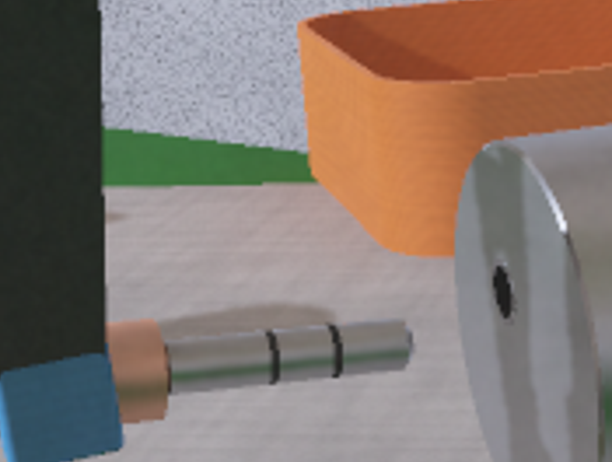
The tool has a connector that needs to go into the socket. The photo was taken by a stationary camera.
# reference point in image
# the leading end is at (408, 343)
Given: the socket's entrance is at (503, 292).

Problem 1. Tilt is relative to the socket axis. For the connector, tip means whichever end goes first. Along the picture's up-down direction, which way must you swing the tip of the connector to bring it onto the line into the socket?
Upward
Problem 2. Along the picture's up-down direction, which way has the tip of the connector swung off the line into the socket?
Downward
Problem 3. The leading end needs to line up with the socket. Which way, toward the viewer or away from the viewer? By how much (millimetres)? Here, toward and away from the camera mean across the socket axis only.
1.7 mm toward
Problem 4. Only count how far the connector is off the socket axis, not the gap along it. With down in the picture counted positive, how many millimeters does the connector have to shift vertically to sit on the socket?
-4.2 mm
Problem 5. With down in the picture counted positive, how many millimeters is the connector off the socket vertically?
4.2 mm
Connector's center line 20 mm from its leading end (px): (243, 360)
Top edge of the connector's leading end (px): (406, 324)
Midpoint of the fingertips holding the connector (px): (51, 421)
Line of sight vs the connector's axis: 73°
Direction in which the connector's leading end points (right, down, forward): [0.90, -0.08, 0.42]
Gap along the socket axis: 12.4 mm
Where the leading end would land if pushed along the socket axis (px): (504, 326)
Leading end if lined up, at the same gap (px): (405, 308)
